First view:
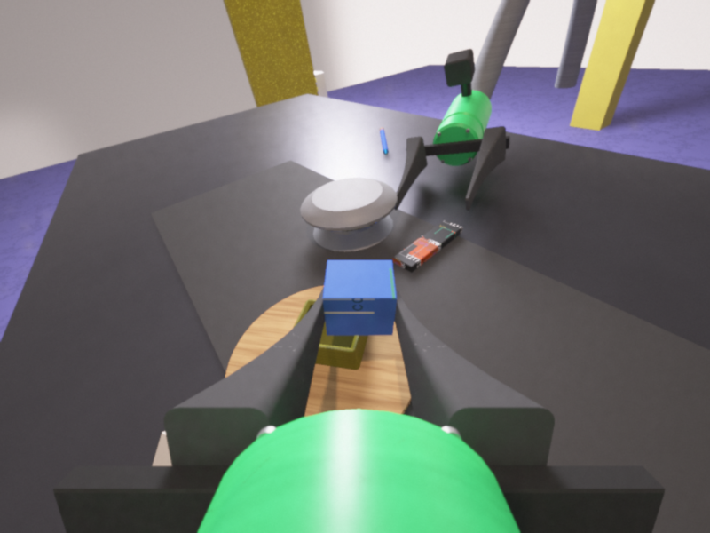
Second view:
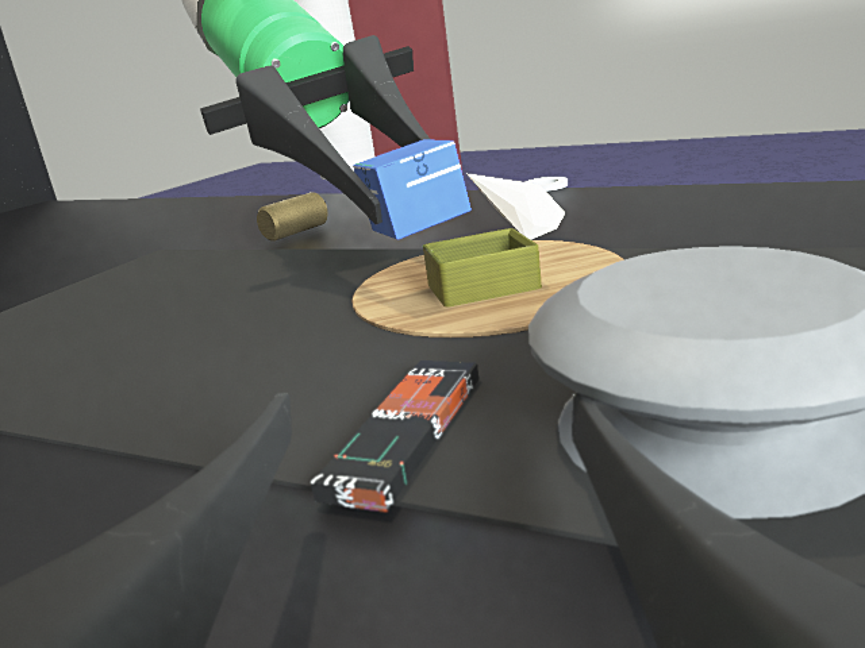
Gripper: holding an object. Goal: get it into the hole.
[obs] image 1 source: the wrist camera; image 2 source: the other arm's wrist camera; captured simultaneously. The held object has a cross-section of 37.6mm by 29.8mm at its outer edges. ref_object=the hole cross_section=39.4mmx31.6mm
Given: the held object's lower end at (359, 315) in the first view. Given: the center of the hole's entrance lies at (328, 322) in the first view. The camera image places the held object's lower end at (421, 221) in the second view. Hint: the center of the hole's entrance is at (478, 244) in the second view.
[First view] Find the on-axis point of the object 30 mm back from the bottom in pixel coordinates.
(359, 280)
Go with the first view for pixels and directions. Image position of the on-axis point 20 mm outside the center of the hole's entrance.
(322, 302)
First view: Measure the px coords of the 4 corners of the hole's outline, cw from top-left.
(309, 302), (362, 307), (350, 346), (292, 338)
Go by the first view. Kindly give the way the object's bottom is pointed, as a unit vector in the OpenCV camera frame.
[0.00, 0.76, 0.65]
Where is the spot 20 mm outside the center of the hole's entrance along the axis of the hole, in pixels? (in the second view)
(473, 202)
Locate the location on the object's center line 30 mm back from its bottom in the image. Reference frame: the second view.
(403, 157)
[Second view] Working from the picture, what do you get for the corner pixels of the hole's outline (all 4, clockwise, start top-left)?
(430, 244), (508, 230), (529, 244), (445, 260)
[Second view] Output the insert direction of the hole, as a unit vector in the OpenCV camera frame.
[0.13, 0.92, 0.36]
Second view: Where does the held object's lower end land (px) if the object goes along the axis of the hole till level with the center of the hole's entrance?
(425, 252)
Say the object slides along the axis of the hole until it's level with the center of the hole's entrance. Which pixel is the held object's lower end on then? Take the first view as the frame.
(362, 330)
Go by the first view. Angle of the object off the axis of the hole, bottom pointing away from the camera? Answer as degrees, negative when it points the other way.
3
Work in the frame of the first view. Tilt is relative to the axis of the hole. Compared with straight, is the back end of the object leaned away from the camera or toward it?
Toward the camera
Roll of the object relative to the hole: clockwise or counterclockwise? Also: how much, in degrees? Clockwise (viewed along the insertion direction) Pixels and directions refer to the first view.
counterclockwise, 14°
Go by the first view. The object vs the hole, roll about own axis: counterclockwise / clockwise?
counterclockwise
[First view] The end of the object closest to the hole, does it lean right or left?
It leans left.
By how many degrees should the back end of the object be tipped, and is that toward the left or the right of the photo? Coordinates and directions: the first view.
7°, toward the left.
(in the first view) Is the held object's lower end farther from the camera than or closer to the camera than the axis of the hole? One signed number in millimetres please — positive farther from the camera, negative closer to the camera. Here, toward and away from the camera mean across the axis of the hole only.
-14.0
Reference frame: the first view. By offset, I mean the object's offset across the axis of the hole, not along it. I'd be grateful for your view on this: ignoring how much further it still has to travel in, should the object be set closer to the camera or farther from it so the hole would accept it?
farther
